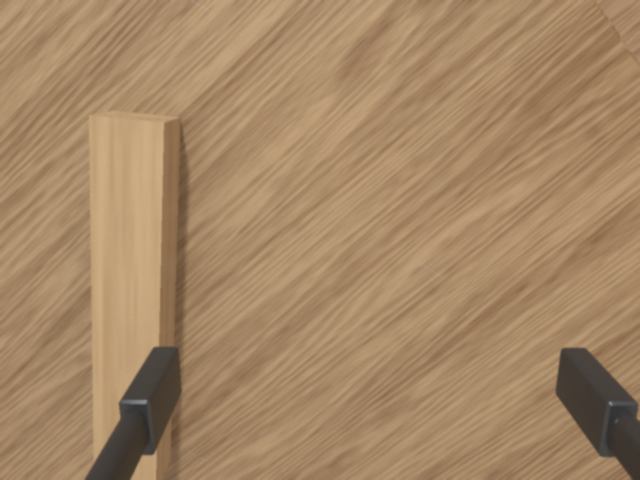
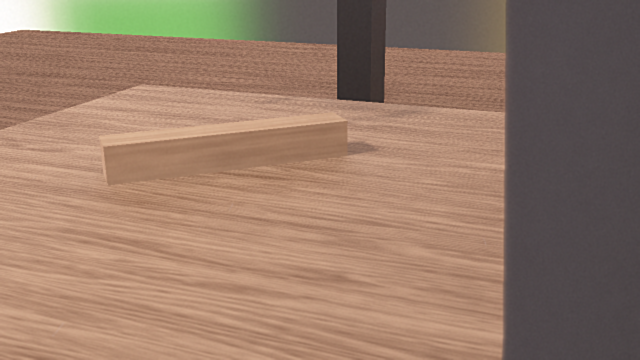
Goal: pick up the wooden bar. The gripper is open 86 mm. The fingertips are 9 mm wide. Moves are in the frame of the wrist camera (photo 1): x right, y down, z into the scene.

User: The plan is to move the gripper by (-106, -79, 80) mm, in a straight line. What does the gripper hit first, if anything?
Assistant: Nothing
